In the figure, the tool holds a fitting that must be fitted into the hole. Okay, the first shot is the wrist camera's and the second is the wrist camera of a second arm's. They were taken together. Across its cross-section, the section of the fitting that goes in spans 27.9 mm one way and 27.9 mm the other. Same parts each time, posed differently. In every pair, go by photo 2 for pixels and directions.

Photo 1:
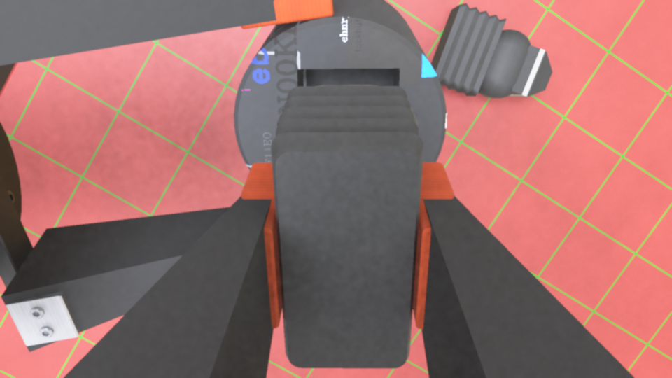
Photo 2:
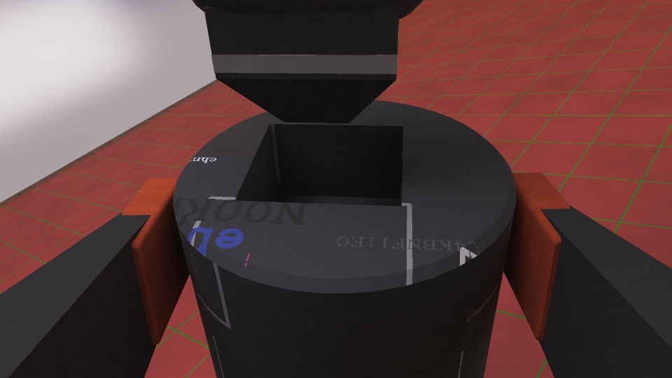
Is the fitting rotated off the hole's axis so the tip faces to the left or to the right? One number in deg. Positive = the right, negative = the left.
0

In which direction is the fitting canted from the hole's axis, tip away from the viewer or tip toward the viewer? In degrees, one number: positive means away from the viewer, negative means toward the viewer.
0

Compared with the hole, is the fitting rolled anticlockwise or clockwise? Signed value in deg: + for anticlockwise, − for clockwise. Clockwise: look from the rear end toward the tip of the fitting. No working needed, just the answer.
0

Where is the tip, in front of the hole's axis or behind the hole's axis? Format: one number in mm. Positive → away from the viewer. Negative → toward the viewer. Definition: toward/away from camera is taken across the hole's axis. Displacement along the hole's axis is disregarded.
-0.3
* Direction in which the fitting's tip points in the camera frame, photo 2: [0.04, 0.82, 0.56]
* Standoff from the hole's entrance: 11.3 mm

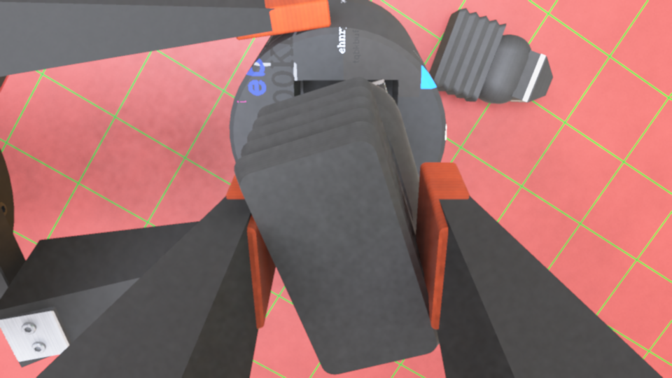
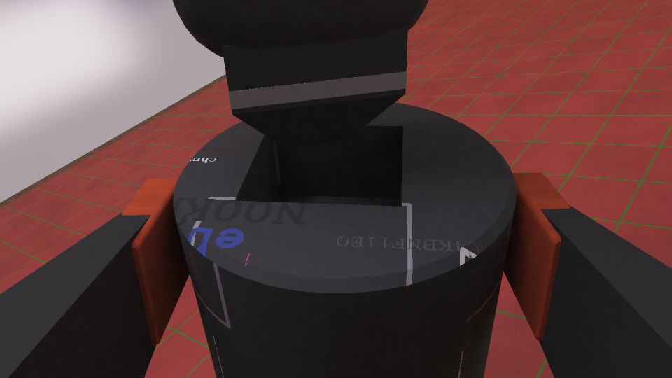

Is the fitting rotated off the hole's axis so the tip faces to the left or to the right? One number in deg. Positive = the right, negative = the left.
0

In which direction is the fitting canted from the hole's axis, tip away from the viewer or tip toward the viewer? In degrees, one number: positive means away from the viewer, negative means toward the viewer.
0

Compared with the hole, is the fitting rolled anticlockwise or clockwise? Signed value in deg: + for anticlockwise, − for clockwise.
18

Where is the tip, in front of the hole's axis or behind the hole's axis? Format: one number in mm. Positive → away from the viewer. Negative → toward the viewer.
0.6
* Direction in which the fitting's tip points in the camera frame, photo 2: [0.04, 0.82, 0.56]
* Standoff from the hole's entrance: 6.7 mm
